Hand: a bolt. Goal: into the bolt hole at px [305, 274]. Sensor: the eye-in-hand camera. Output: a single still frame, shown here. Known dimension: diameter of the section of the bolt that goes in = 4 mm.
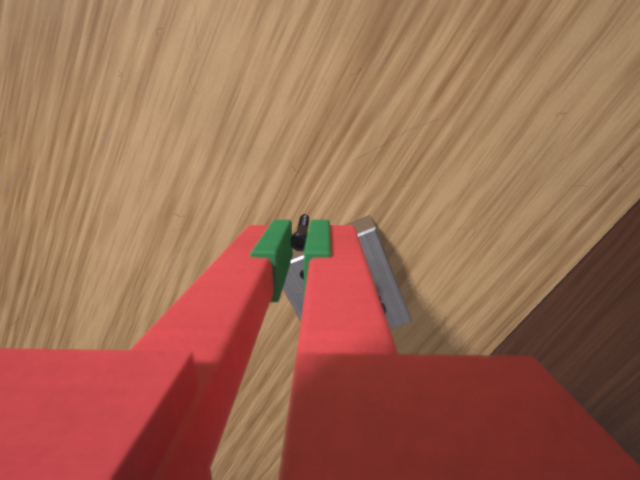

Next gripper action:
Tilt the bolt's tail end 2.6° toward the camera, pivoting on its leading end. Move the bolt 4.3 mm right and 23.6 mm away from the camera. Then slide it straight in.

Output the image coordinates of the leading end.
[304, 218]

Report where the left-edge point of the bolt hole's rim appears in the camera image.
[299, 273]

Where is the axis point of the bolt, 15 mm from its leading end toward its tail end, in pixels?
[301, 233]

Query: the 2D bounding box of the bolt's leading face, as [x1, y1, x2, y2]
[299, 213, 309, 223]

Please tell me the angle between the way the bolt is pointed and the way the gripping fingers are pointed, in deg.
5.2°

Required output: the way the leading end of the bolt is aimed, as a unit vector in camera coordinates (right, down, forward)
[0.02, -0.37, 0.93]

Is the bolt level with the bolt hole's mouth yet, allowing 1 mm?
yes

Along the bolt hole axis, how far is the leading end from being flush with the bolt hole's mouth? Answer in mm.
0.2 mm

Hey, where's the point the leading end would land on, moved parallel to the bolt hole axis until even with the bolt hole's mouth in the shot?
[304, 218]

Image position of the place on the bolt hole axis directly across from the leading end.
[305, 274]
